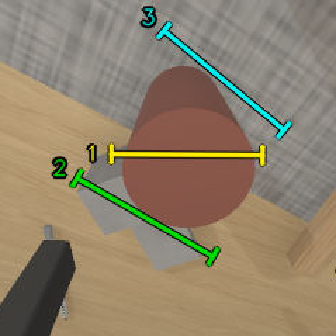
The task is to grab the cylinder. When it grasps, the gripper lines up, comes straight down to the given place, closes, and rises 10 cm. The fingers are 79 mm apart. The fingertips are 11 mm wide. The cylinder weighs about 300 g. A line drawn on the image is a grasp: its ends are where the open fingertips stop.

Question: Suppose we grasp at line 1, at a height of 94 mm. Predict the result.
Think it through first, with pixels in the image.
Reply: Open fingertips: [111, 154] and [262, 155]
Way in: clear.
The fingers overlap it by 23 mm from their tips.
Width at the pads: 59 mm
Once gripped, the pads press on it head-on.
Weight: about 300 g
Center of mass: [184, 132], 0 mm horizontally from the middle of where it's gripped
The pads can hold that.
Answer: It's held firmly, and lifts cleanly.
